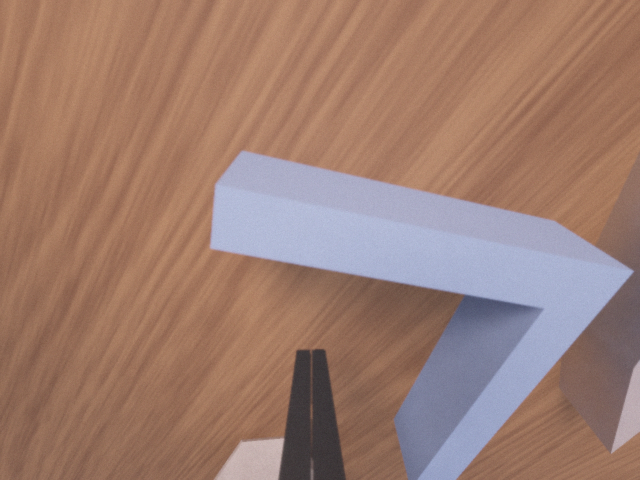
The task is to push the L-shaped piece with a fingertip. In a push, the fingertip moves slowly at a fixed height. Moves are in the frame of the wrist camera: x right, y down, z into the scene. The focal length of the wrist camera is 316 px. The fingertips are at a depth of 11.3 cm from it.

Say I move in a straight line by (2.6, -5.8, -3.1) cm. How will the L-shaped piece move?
It slides, and turns clockwise by about 20° (seen from above).
